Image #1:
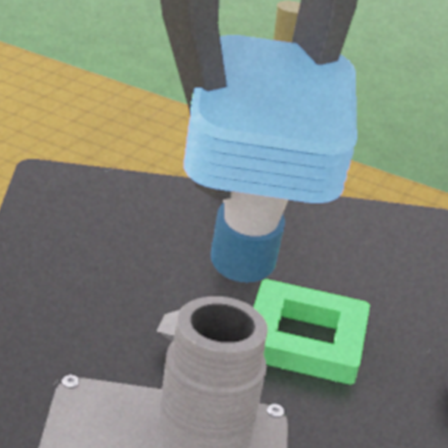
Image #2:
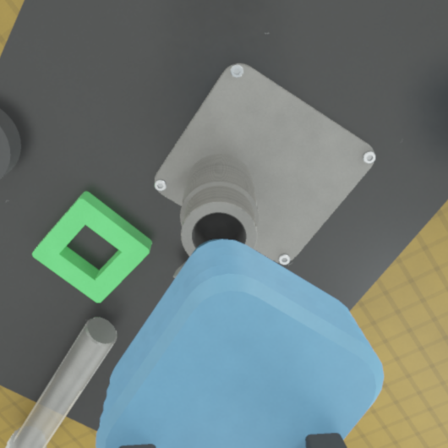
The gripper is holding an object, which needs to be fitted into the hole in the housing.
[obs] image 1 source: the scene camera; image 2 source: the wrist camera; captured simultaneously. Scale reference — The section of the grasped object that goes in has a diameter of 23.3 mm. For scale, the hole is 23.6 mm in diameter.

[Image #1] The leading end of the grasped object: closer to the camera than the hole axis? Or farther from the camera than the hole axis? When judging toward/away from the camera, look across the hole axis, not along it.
closer

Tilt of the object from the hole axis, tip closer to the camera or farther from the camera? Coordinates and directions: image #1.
farther

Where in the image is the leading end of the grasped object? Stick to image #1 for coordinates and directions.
[242, 260]

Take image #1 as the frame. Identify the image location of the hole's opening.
[222, 322]

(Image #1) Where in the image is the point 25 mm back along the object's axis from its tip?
[253, 206]

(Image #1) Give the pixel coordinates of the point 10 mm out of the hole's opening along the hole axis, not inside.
[226, 301]

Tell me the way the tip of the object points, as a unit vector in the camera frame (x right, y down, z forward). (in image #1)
[-0.10, 0.70, 0.70]

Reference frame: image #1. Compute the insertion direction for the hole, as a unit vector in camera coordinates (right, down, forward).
[-0.10, 0.80, 0.59]

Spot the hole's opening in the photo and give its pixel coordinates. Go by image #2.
[218, 236]

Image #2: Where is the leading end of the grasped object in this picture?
[218, 266]

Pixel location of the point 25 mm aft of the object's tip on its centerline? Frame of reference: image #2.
[223, 302]

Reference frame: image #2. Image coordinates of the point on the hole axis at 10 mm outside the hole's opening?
[218, 248]

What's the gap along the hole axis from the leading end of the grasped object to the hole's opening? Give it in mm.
32 mm

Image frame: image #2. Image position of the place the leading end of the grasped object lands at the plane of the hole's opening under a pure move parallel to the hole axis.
[218, 225]

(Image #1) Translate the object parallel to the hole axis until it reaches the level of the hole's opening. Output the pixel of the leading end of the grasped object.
[230, 331]
